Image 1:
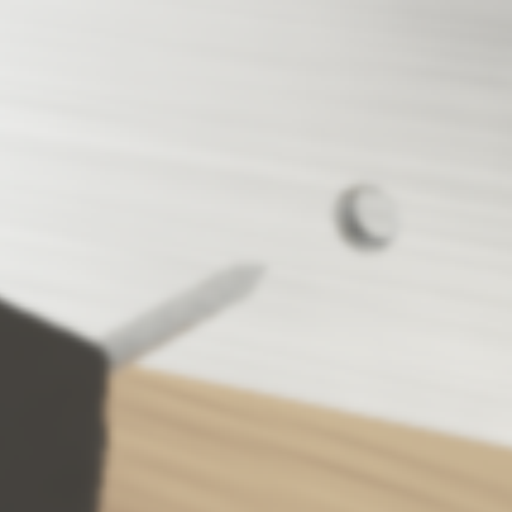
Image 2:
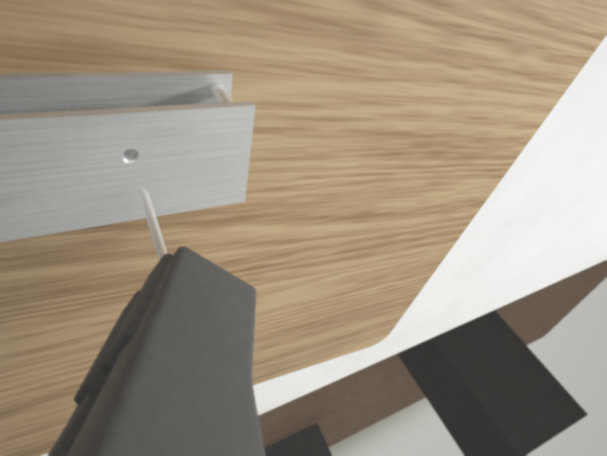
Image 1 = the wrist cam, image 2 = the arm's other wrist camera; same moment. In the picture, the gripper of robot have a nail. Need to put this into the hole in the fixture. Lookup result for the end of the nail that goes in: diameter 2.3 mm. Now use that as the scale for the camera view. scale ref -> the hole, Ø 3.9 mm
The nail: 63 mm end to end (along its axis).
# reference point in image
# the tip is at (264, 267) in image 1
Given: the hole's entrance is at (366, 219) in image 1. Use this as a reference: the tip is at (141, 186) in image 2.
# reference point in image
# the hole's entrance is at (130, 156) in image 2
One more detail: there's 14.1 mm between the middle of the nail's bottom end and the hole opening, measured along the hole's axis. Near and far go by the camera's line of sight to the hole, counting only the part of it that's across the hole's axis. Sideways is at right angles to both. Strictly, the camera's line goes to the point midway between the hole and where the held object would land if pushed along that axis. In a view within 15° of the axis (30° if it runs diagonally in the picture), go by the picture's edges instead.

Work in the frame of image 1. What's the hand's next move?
It's lined up and straight, so slide it straight in.

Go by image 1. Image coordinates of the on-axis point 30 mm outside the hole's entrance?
(137, 348)

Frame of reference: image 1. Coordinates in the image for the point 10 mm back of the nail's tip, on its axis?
(184, 311)

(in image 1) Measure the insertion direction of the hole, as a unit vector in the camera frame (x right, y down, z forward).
[0.41, -0.17, 0.89]

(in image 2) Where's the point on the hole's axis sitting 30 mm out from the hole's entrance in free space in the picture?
(151, 224)

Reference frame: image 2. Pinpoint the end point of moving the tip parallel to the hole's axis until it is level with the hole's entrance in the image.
(132, 156)

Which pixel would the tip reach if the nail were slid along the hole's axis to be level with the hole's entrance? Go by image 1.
(360, 213)
